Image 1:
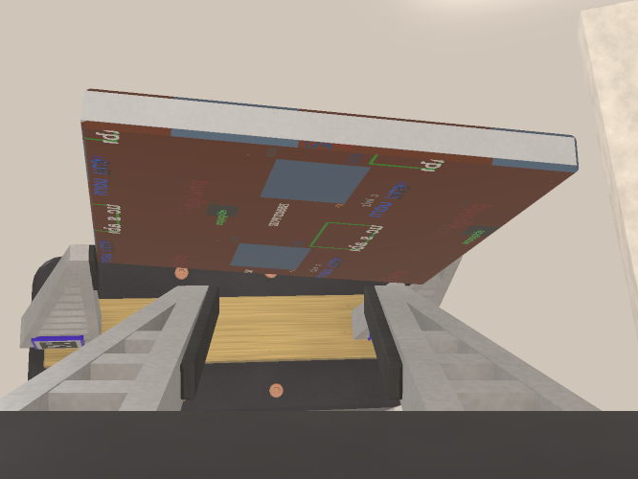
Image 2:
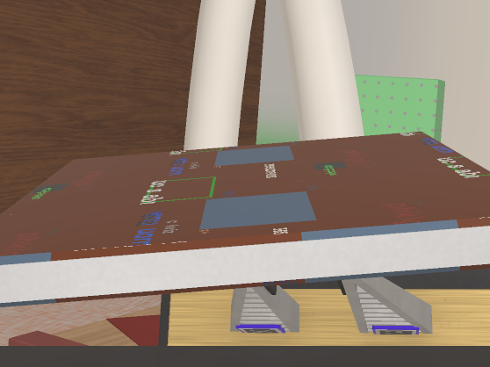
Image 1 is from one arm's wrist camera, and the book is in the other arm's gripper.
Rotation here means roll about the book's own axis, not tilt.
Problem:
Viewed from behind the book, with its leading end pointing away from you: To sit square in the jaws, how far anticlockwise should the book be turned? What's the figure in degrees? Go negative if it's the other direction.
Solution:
-5
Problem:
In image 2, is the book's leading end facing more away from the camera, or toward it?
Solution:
away
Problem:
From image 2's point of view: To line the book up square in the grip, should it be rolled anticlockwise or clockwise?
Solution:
clockwise
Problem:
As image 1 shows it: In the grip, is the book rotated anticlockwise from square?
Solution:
no
